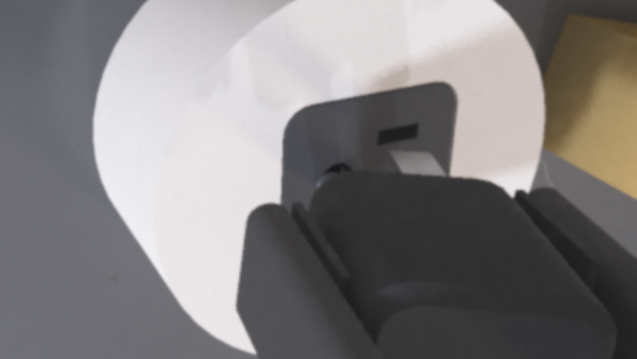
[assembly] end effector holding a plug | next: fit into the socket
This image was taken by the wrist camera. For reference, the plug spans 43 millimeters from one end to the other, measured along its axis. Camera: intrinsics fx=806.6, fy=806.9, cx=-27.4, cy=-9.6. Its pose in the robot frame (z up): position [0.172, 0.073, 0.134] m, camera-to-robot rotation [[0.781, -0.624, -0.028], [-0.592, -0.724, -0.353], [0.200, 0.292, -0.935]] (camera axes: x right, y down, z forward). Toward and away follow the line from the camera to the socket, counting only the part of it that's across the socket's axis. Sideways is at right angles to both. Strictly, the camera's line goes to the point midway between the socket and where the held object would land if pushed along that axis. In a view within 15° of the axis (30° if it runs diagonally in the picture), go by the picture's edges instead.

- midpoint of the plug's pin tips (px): [368, 185]
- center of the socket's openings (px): [368, 172]
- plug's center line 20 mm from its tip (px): [411, 263]
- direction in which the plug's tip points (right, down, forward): [0.15, -0.33, 0.93]
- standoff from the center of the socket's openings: 2.8 mm
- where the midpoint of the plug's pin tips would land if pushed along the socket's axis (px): [357, 177]

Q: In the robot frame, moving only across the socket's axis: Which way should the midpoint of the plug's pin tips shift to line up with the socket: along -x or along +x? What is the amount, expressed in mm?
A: 1.9 mm +x

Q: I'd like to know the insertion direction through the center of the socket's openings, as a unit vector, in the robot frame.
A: [0.00, 0.00, -1.00]

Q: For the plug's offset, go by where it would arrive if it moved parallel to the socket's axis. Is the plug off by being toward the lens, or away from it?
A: Toward the lens, 1.2 mm.

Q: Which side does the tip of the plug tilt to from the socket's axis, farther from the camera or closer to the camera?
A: farther

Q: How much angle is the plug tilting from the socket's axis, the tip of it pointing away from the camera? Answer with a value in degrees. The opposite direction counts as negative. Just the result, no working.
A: 14.8

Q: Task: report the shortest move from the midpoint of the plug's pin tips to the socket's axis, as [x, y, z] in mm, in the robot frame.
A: [1.9, -0.7, 0.0]

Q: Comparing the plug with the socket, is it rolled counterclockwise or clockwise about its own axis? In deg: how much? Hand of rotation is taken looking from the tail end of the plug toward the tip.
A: 4.3° clockwise

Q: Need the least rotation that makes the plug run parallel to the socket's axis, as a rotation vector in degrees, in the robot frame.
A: [10, 17, 0]
